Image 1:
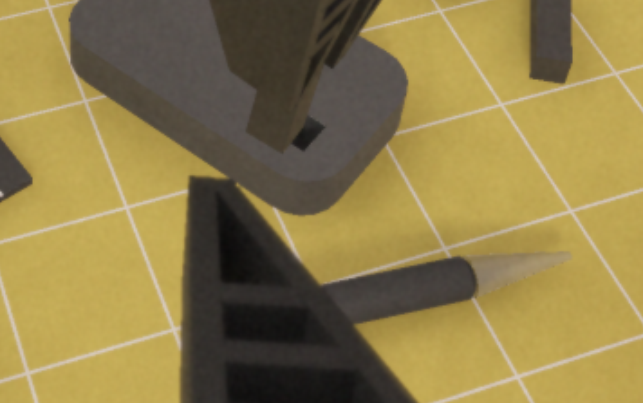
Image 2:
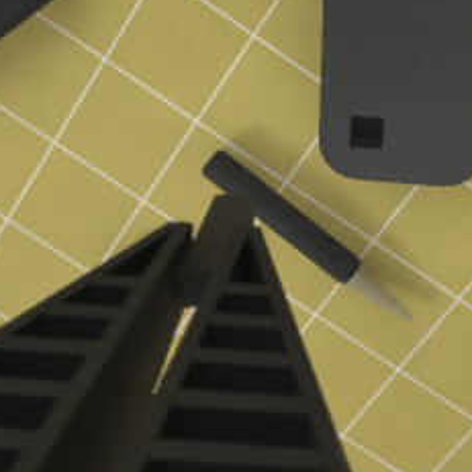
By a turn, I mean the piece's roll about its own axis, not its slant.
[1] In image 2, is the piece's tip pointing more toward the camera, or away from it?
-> away
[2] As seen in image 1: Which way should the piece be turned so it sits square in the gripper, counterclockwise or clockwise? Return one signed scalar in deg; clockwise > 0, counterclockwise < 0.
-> 6
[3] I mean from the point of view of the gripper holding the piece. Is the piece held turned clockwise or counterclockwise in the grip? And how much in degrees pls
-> 6° counterclockwise
